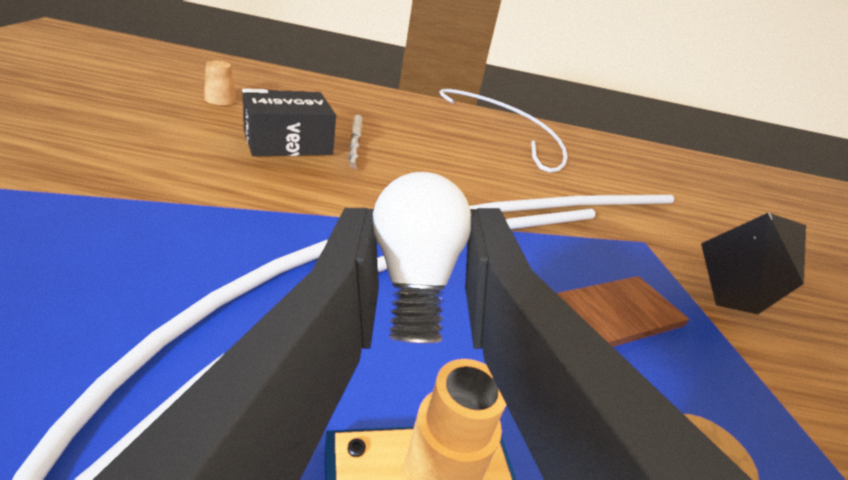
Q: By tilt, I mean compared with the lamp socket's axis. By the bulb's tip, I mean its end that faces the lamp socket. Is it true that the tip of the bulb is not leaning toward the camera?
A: No
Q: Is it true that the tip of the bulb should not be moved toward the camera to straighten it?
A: Yes
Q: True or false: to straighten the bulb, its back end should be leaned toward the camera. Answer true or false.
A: true
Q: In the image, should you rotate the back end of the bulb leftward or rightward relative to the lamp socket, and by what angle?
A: Rightward, 14°
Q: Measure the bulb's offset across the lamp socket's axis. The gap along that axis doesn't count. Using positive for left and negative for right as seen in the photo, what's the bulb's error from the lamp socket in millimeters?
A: +15.0 mm
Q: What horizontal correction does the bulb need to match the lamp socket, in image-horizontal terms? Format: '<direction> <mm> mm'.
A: right 15.0 mm
